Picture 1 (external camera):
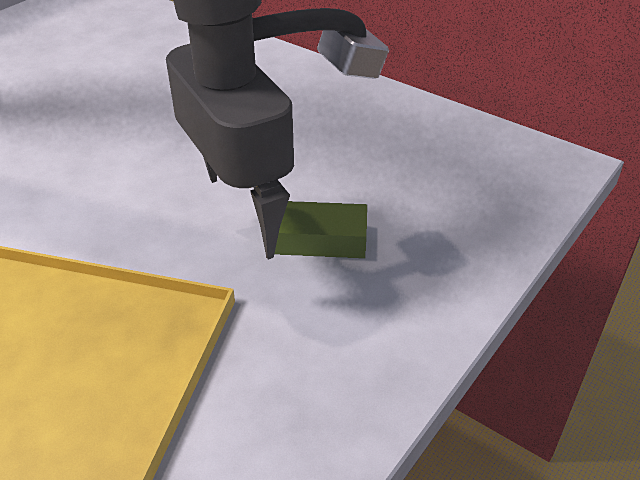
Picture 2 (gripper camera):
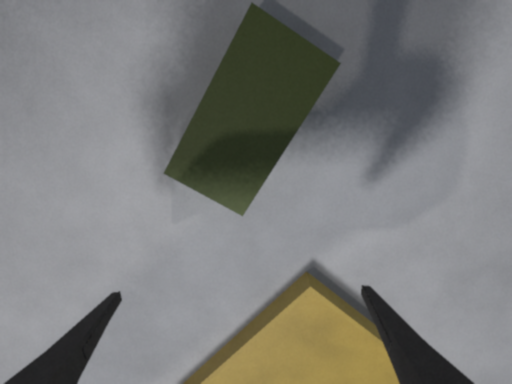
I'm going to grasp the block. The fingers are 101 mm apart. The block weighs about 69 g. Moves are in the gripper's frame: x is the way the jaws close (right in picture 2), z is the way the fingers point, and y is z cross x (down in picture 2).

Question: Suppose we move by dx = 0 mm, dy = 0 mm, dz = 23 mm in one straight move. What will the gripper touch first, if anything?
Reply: Nothing
